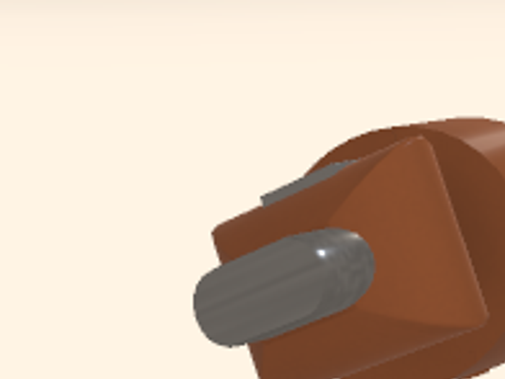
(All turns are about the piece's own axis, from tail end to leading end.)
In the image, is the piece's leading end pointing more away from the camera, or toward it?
Toward
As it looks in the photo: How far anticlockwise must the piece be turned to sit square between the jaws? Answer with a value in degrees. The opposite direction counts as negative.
-12
